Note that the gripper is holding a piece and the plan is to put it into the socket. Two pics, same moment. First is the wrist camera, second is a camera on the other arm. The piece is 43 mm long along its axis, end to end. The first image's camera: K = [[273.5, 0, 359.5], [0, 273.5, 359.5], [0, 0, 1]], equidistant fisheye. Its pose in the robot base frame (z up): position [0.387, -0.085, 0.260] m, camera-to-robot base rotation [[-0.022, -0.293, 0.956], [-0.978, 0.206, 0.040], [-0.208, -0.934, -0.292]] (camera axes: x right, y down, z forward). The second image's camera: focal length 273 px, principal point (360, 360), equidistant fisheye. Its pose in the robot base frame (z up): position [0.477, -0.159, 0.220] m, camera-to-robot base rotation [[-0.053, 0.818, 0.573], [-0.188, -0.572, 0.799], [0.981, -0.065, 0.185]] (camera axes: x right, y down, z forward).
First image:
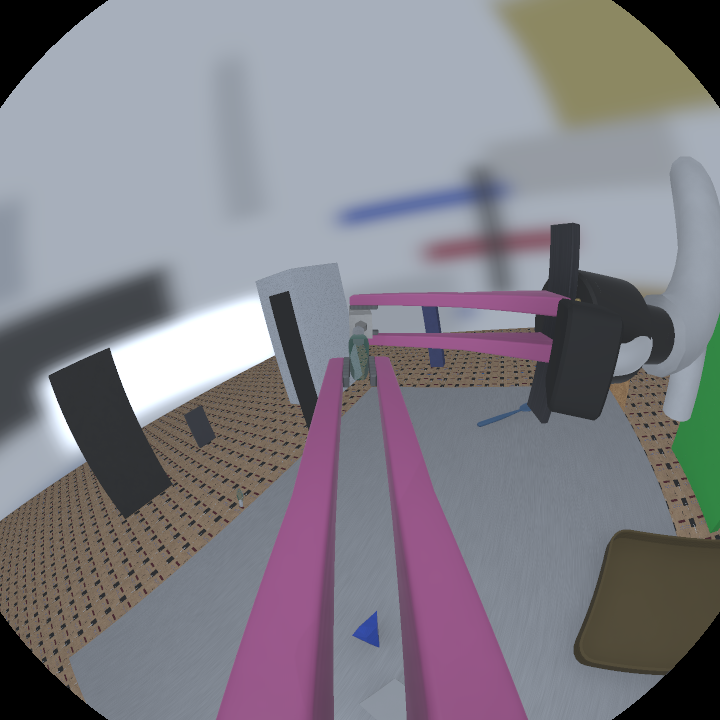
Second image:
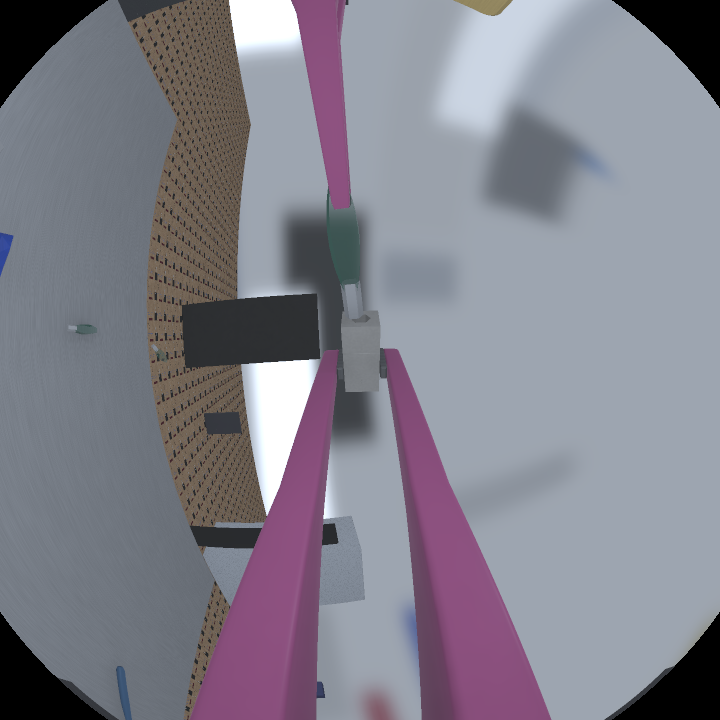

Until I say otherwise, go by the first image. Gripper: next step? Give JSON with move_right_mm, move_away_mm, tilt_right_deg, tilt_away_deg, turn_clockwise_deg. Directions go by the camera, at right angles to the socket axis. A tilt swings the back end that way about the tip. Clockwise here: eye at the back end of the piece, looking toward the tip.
{"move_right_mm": 1.5, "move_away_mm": -1.8, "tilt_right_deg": 2, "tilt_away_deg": -4, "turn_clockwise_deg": -1}
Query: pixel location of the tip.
(358, 331)
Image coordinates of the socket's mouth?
(360, 327)
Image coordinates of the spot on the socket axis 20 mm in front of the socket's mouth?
(362, 339)
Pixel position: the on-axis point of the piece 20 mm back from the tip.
(358, 347)
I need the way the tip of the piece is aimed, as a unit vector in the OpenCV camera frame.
[-0.02, -0.44, 0.90]
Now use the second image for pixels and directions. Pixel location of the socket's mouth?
(360, 318)
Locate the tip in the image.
(354, 315)
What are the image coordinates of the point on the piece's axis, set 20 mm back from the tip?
(346, 254)
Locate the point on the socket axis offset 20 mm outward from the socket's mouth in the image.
(358, 256)
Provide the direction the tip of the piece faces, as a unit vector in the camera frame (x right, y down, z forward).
[0.10, 0.82, 0.56]
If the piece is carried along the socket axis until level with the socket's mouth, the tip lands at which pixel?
(354, 316)
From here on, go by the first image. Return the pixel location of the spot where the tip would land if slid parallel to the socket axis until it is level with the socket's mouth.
(358, 330)
